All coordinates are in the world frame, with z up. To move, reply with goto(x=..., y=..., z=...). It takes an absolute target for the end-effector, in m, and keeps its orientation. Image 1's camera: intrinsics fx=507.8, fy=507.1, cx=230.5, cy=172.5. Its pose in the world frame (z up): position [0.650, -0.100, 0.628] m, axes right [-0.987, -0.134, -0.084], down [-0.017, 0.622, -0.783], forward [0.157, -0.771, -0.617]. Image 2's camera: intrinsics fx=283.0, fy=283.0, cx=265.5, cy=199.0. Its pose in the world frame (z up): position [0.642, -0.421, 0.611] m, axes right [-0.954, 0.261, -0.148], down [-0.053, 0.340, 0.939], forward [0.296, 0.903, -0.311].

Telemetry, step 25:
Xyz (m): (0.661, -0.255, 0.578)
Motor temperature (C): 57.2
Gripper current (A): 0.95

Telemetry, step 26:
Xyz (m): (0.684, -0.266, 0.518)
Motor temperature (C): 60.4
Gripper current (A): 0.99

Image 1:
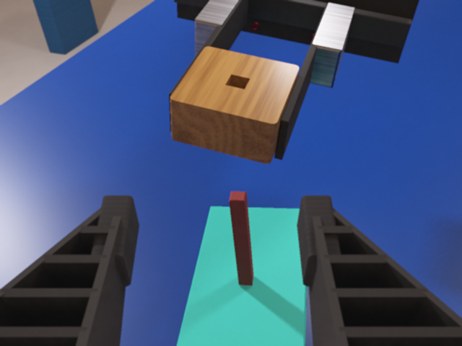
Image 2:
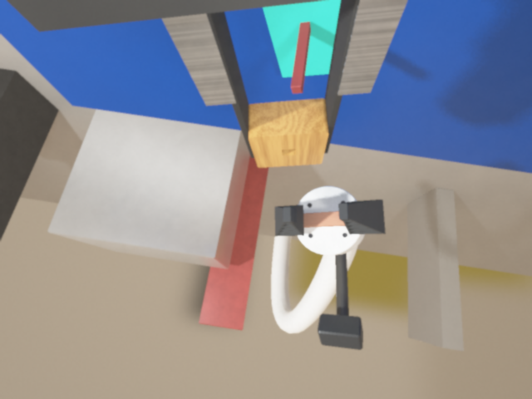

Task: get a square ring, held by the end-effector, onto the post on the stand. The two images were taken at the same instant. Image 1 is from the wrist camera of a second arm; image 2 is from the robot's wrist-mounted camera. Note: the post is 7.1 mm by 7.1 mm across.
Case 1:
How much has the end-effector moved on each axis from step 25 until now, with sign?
(0.023, -0.011, -0.060)

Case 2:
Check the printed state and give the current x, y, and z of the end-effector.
(0.684, -0.266, 0.518)

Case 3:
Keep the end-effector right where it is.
goto(x=0.684, y=-0.266, z=0.518)

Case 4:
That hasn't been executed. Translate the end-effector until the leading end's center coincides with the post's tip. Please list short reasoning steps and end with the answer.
Now at (0.684, -0.266, 0.518)
Move by (0.000, 0.011, -0.032)
x: 0.684 + 0.000 = 0.684
y: -0.266 + 0.011 = -0.255
z: 0.518 - 0.032 = 0.486
=> goto(x=0.684, y=-0.255, z=0.486)
